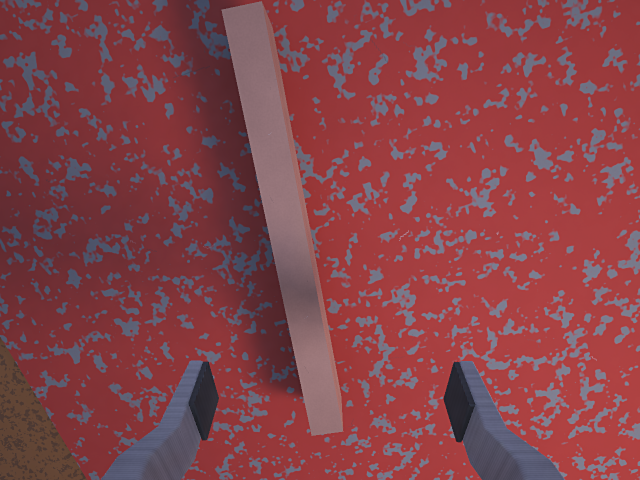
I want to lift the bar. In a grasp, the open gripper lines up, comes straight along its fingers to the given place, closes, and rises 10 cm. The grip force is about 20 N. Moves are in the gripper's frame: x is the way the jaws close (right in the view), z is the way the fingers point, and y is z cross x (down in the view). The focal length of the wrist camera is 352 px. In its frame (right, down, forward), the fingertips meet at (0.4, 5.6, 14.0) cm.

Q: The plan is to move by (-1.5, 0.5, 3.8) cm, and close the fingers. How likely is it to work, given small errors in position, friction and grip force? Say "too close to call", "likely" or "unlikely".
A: too close to call

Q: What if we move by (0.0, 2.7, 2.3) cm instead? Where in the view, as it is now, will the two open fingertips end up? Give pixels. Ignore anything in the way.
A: (236, 373) and (424, 374)

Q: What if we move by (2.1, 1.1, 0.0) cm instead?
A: (268, 396) and (494, 397)

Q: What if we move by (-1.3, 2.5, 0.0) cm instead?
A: (195, 415) and (408, 416)

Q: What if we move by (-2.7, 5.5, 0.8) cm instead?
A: (186, 434) and (370, 435)

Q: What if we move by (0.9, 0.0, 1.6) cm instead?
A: (244, 348) and (458, 348)

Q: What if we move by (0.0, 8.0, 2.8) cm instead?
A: (251, 424) and (410, 425)

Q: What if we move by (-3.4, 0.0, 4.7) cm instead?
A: (173, 301) and (353, 300)

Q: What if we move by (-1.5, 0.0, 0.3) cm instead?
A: (179, 374) and (407, 374)
